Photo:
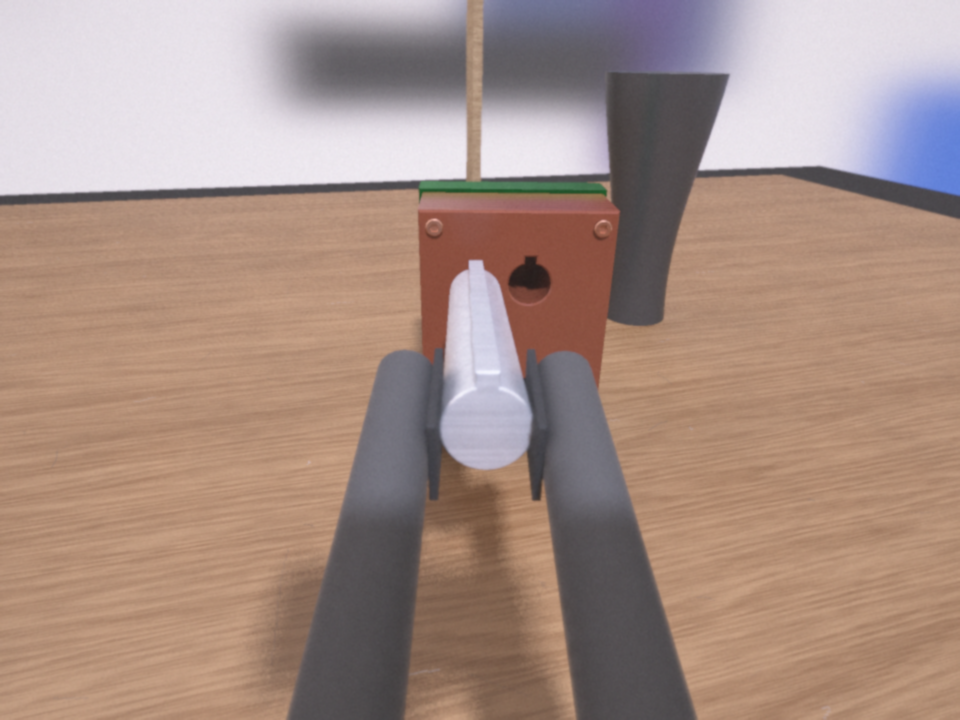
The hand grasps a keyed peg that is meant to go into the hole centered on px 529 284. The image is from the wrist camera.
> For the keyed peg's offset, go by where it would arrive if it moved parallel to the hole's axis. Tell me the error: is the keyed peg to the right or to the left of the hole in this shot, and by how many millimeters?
To the left, 17.6 millimeters
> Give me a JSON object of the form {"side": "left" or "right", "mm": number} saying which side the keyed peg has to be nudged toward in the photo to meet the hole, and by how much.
{"side": "right", "mm": 17.6}
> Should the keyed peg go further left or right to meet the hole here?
right
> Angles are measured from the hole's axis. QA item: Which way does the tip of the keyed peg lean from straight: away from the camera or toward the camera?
The tip leans 6° away from the camera.
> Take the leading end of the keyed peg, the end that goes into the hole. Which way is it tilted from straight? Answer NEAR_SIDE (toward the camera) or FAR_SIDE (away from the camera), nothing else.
FAR_SIDE
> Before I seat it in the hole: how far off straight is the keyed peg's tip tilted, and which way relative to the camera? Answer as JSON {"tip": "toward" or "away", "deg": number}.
{"tip": "away", "deg": 6}
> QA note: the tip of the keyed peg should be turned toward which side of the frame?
Right
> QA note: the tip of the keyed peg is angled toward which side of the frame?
Left
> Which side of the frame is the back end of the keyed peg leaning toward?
Right
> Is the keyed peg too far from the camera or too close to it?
Too close to the camera, by 13.8 mm.
